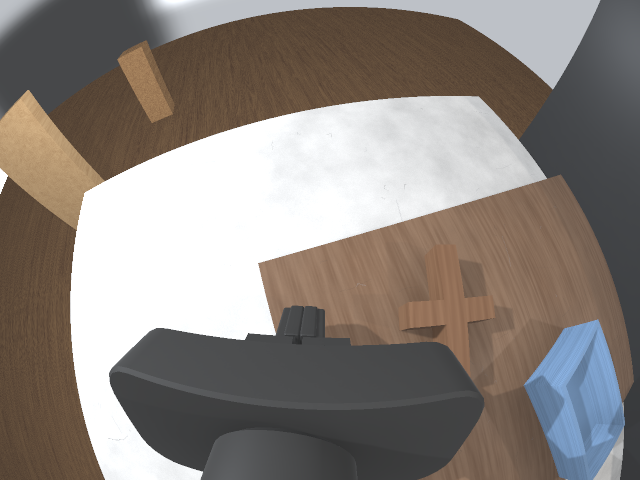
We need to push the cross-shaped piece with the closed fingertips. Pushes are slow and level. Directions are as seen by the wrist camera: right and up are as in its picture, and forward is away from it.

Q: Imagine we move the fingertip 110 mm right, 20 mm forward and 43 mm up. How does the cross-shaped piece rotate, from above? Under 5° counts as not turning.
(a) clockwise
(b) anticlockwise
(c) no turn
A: a
